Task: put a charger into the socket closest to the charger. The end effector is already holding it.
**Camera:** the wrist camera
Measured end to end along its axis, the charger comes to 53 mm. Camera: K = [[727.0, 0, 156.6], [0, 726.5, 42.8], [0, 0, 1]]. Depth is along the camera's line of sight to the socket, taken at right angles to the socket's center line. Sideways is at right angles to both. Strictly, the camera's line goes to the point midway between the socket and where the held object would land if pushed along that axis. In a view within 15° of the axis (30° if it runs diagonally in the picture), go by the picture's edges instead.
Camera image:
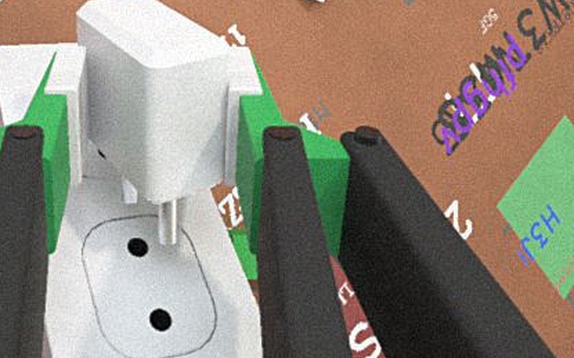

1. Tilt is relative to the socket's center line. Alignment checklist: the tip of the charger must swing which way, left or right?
left
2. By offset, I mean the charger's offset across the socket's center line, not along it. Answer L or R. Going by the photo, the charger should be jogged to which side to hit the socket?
R
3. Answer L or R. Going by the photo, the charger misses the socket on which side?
L
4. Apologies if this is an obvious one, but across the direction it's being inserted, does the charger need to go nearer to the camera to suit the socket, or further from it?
nearer
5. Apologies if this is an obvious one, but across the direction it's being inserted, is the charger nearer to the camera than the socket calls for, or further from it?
further
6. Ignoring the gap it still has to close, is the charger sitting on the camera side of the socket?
No
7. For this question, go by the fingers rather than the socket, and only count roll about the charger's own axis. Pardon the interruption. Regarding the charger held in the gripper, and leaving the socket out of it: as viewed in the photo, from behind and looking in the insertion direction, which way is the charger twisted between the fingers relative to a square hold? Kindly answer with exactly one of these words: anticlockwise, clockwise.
anticlockwise
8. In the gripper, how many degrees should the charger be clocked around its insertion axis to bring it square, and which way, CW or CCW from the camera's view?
28.8° CW
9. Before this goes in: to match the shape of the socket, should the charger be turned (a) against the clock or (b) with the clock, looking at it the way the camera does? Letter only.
b
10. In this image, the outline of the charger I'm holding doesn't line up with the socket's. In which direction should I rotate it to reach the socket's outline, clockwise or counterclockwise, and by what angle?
Clockwise, 8.4°.
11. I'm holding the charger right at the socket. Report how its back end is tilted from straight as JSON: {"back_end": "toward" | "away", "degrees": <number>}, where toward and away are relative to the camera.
{"back_end": "away", "degrees": 15.6}
